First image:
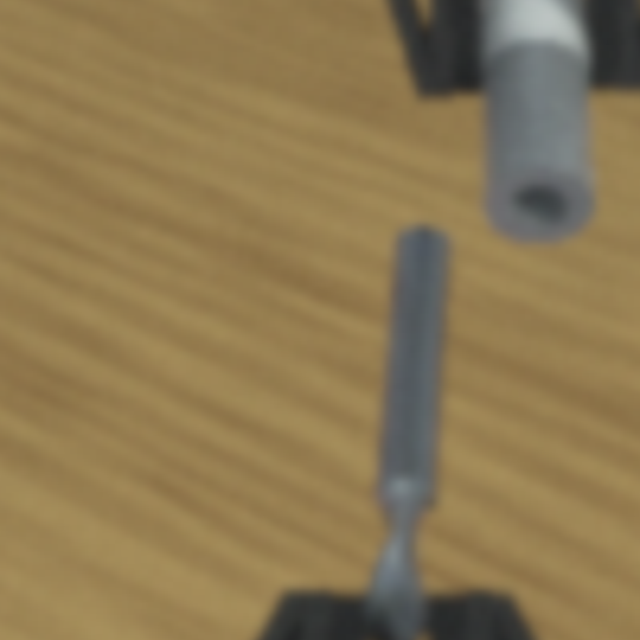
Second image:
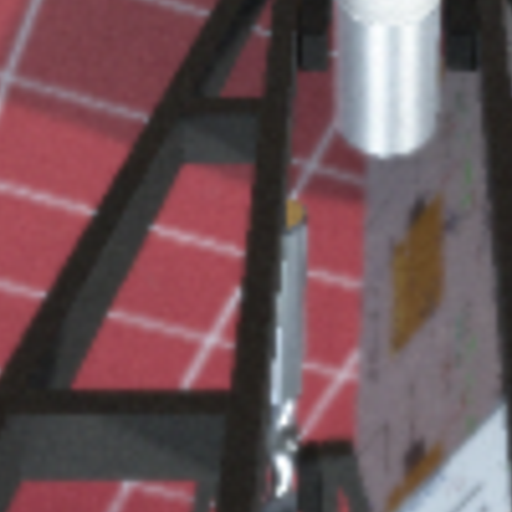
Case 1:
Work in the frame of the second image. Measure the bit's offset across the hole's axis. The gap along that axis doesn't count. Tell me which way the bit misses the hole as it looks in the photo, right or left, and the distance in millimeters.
Left, 9.4 millimeters
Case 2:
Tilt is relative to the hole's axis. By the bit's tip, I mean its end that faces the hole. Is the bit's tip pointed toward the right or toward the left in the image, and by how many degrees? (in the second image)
Toward the right, 2.6°
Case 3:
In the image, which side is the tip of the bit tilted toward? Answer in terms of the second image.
Right
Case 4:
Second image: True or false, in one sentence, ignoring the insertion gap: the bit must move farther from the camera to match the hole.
True, it must move farther from the camera.
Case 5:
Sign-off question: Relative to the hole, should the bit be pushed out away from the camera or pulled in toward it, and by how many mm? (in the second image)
Out away from the camera, 4.1 mm
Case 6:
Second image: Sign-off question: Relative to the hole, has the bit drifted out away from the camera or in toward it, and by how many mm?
In toward the camera, 4.1 mm
